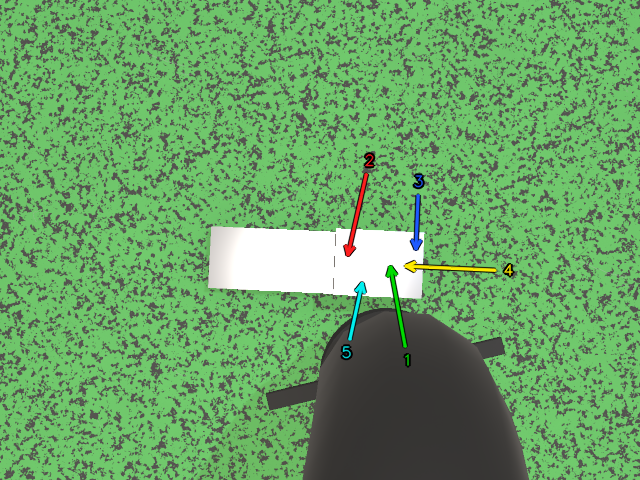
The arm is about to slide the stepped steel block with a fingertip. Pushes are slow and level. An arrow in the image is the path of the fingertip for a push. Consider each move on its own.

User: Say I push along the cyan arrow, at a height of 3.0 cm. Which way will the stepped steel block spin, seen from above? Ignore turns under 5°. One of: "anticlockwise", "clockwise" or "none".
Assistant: anticlockwise

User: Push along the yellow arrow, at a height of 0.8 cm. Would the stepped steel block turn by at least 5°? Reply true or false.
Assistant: false
